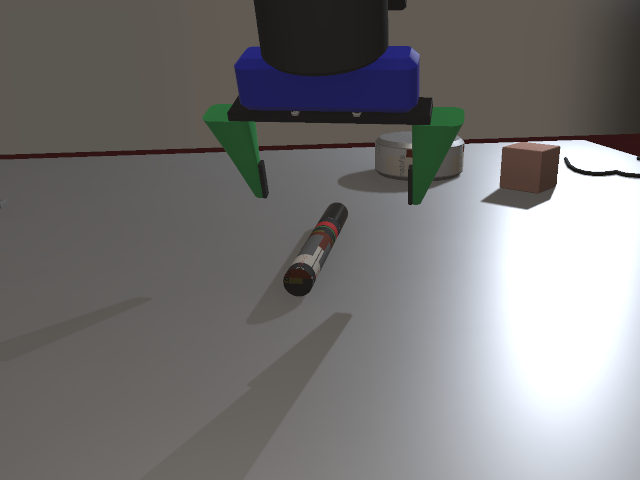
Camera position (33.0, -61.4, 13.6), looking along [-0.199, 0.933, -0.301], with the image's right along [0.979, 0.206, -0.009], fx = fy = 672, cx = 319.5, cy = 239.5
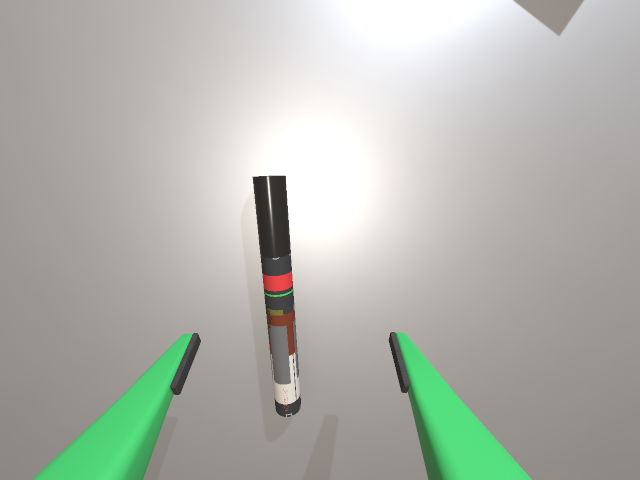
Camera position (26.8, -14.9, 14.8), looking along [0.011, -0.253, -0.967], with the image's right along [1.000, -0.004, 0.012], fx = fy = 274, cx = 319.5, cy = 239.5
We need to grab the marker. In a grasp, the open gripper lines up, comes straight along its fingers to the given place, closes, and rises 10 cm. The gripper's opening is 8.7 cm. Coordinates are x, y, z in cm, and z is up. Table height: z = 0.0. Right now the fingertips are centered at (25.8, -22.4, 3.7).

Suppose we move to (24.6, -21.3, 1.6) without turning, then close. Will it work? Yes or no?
No

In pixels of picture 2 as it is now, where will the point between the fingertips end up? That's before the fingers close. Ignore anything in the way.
(274, 294)

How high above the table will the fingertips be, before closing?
1.6 cm

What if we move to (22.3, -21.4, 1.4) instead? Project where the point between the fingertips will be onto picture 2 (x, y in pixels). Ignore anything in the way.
(232, 296)

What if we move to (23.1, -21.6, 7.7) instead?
(196, 392)
